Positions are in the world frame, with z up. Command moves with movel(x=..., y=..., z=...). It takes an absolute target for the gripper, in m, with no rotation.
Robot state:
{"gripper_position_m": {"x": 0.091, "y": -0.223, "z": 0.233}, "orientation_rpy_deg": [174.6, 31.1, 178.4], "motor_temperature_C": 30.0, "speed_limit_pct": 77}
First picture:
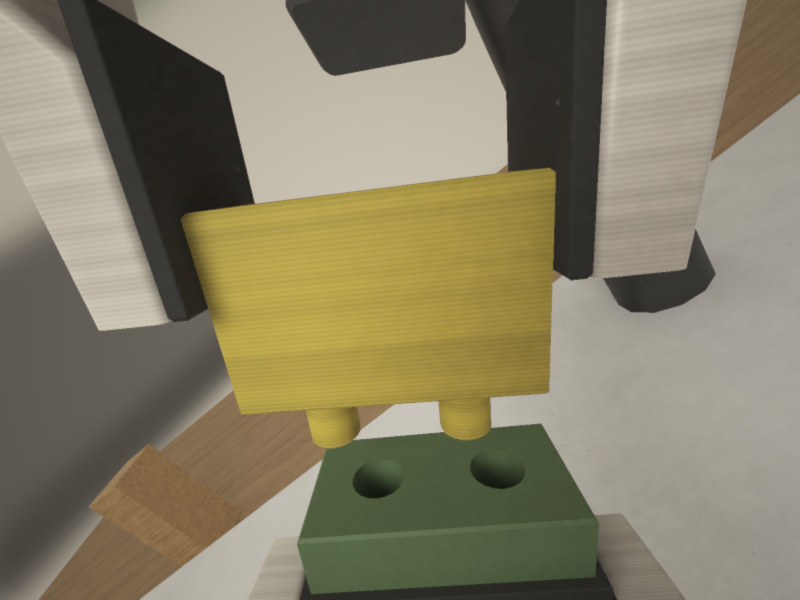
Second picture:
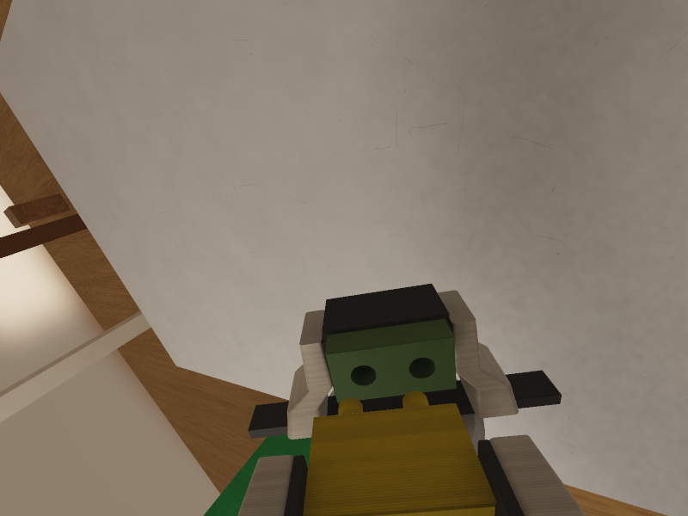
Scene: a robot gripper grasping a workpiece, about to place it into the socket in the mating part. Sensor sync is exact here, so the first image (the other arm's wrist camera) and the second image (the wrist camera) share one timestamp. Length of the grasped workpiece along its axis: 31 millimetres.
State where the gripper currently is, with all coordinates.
{"x": 0.091, "y": -0.223, "z": 0.233}
